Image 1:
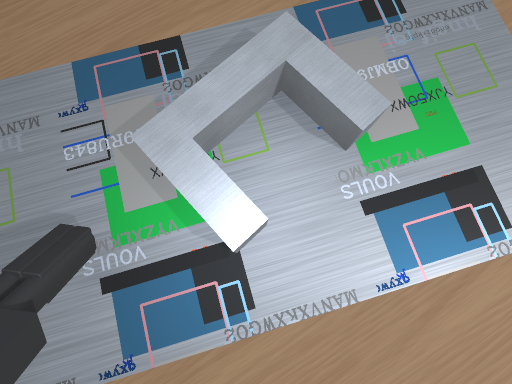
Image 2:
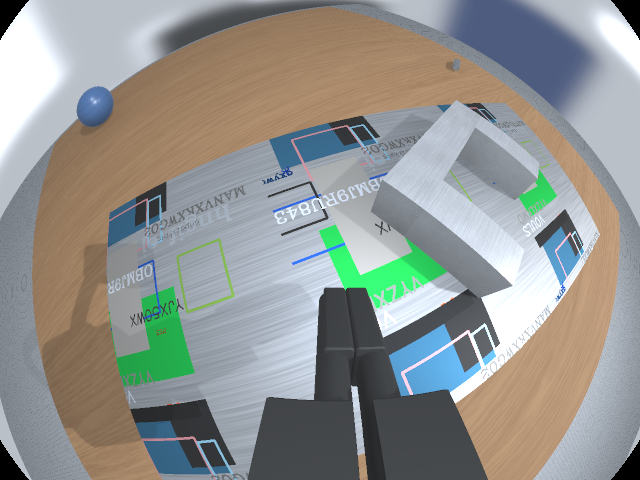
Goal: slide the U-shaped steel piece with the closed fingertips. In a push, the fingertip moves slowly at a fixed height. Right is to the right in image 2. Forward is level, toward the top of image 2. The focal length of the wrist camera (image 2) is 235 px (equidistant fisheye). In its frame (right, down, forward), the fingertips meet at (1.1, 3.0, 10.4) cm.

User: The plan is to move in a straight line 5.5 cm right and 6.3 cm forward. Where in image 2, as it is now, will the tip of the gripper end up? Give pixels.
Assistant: (430, 193)

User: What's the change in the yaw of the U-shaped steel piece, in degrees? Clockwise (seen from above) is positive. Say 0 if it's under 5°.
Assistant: 0

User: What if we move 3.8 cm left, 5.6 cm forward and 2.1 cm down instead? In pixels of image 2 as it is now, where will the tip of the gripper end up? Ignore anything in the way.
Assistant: (277, 219)

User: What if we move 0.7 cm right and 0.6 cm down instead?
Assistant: (357, 306)

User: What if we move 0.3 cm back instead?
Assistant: (344, 311)

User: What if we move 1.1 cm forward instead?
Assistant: (343, 282)

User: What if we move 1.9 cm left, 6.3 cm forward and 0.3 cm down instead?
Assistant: (306, 192)

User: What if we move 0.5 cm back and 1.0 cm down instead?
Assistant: (342, 317)
